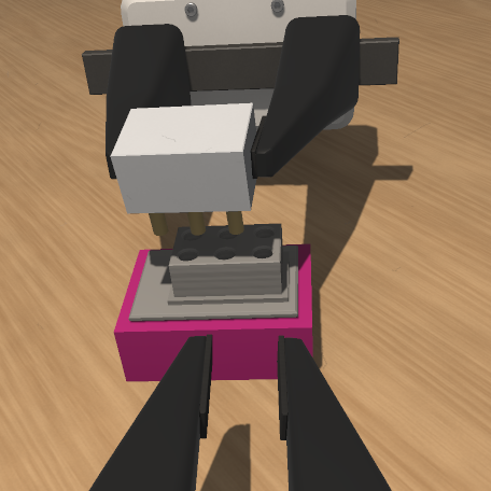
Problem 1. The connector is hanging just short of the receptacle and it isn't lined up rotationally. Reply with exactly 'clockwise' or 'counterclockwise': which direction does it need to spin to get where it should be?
counterclockwise
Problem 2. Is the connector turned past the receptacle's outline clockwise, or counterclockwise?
clockwise
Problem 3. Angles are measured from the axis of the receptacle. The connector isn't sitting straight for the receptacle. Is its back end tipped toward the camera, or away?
Toward
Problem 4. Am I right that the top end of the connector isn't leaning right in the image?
Yes
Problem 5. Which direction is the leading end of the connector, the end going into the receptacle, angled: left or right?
right
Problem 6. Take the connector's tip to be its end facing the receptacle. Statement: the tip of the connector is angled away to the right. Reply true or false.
true
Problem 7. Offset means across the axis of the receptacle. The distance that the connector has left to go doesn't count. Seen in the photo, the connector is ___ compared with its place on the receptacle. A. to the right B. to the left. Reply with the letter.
B
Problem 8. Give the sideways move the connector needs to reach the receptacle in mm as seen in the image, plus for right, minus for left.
+7 mm
